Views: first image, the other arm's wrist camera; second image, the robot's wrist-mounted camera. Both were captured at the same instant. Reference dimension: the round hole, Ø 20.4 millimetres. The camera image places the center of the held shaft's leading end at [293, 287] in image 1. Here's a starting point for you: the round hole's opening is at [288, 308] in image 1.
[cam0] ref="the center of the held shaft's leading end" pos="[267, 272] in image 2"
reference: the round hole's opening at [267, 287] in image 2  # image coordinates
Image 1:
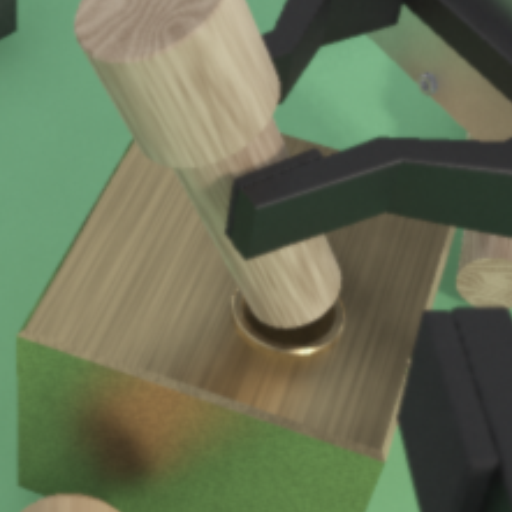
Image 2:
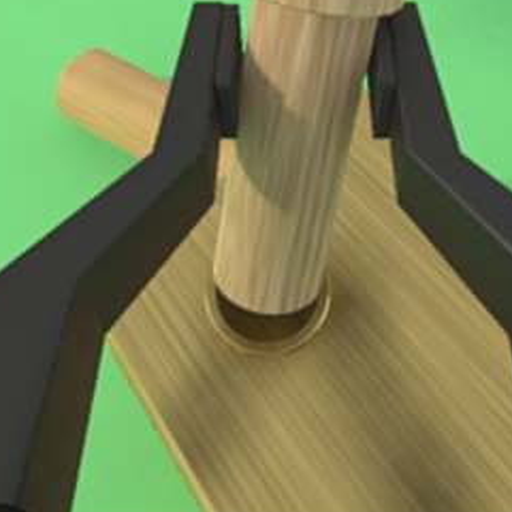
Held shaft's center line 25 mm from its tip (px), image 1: [258, 215]
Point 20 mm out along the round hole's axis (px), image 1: [305, 242]
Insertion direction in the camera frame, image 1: [-0.04, 0.64, 0.77]
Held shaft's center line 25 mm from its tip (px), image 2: [288, 156]
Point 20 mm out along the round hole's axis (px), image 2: [265, 238]
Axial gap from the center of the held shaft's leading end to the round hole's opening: 7 mm
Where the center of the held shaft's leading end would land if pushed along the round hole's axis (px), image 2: [268, 287]
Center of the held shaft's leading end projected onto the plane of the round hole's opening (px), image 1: [288, 308]
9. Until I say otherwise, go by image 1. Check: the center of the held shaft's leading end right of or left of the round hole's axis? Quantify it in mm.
0 mm
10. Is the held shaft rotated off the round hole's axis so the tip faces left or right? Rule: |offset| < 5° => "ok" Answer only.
Right
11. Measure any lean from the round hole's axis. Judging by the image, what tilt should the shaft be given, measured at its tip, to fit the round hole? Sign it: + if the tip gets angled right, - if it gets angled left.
-24°
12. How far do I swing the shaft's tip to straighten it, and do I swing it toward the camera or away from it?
12°, toward the camera
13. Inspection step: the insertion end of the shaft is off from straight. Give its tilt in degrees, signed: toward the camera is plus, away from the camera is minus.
-12°
